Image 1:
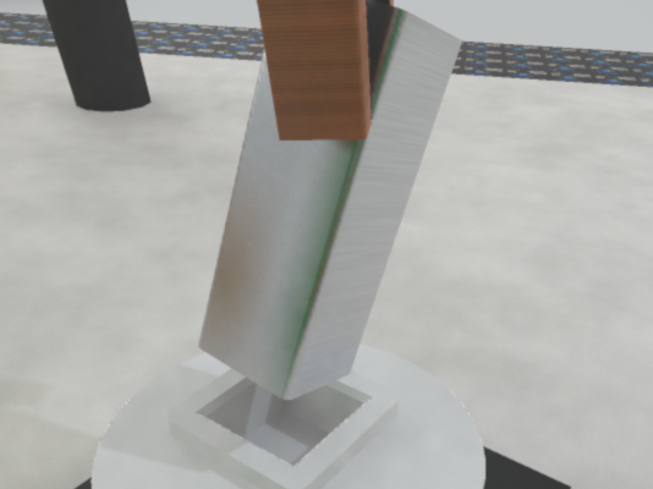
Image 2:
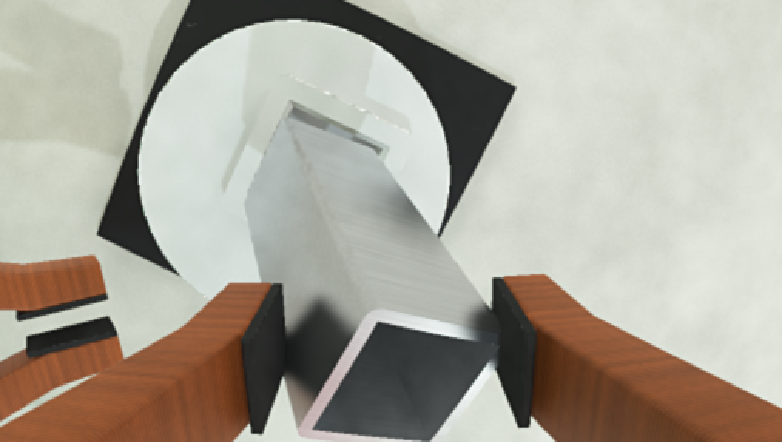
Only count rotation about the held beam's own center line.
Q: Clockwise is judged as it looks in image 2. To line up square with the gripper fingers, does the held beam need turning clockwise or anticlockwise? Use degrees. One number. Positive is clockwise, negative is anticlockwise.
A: -30
